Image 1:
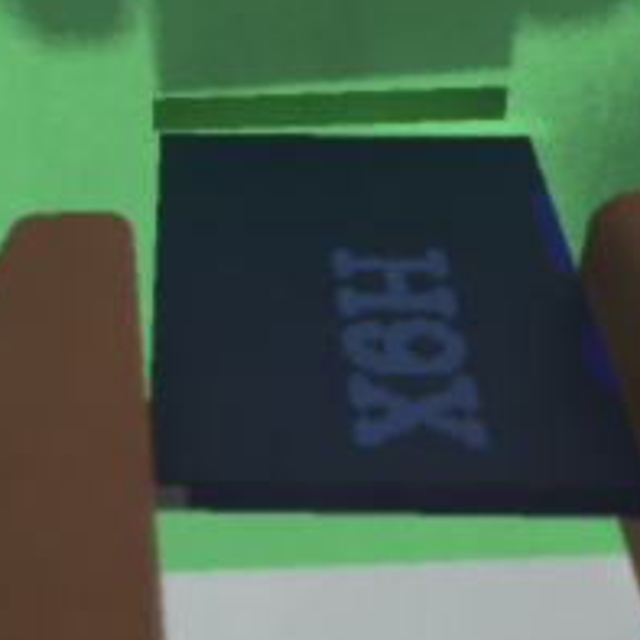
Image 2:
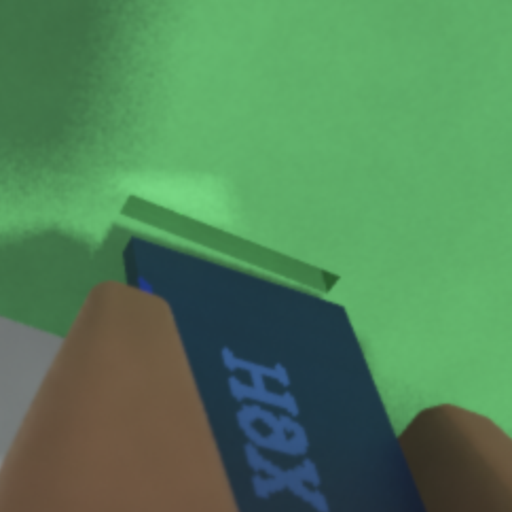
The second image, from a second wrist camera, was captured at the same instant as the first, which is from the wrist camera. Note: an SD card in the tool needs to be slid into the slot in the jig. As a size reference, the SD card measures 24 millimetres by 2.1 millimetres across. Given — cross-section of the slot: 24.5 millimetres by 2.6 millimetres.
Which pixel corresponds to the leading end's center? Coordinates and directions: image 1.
(342, 146)
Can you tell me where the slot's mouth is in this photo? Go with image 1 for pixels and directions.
(329, 109)
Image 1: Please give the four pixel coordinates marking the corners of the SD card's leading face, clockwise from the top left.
(159, 132), (528, 132), (525, 159), (160, 158)
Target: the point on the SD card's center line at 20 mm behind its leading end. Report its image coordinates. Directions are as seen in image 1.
(371, 341)
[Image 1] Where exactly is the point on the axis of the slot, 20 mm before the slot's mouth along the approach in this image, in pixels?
(383, 269)
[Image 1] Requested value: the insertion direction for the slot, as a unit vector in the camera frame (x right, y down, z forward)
[-0.03, -0.46, 0.89]
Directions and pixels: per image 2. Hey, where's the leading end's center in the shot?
(236, 279)
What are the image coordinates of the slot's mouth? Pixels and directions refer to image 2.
(232, 245)
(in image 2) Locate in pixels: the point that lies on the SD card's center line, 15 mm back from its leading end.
(266, 385)
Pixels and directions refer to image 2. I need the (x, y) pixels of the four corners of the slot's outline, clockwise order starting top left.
(130, 193), (341, 276), (327, 293), (119, 213)
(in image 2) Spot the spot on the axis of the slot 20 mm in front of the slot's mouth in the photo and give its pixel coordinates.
(249, 386)
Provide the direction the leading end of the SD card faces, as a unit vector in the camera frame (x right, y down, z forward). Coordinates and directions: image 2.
[-0.08, -0.63, 0.77]
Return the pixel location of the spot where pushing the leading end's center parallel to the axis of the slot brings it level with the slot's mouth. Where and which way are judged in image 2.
(232, 245)
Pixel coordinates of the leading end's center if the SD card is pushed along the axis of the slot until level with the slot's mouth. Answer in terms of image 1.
(329, 108)
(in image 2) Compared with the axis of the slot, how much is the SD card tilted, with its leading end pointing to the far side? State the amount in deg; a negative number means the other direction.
0
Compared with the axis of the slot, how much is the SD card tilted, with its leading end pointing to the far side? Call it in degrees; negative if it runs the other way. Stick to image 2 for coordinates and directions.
0
